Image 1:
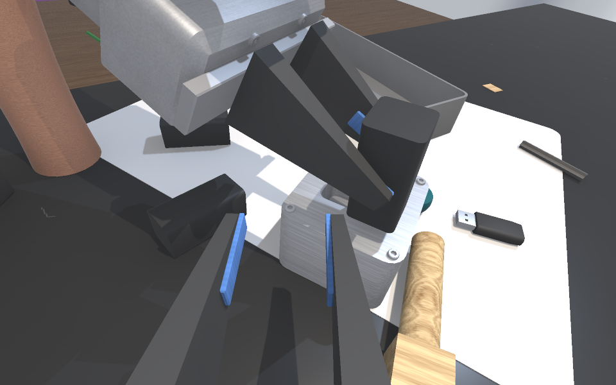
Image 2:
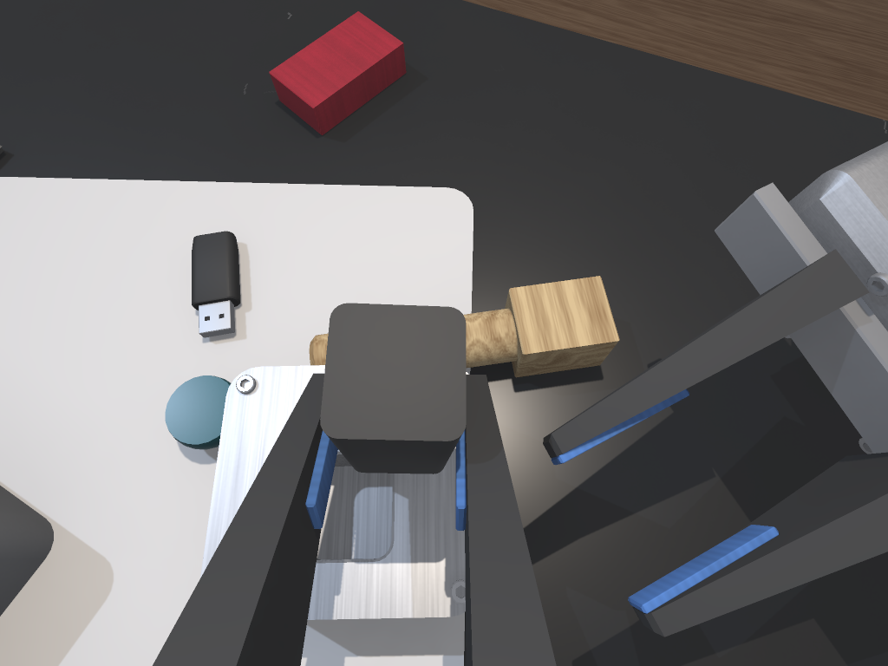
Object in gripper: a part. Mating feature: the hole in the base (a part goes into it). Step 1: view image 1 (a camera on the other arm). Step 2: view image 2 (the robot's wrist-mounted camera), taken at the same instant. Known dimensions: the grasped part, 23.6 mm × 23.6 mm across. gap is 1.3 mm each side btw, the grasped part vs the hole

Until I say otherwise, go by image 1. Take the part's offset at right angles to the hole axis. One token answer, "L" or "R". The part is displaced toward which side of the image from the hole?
R
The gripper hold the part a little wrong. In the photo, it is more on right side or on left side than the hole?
Right side
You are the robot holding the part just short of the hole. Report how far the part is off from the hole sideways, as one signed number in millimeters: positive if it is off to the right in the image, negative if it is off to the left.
+15.5 mm
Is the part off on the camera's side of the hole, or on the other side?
the camera's side
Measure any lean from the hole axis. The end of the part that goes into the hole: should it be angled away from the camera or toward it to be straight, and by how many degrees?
Toward the camera, 4°
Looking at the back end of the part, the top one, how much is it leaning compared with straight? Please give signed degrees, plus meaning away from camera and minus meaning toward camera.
-4°
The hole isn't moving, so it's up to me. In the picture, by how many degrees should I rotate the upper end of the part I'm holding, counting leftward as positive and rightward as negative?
-3°
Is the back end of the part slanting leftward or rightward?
It slants leftward.
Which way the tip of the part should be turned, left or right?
It should be turned to the left.
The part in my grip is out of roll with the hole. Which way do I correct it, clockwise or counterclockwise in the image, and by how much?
Counterclockwise, by 2°.
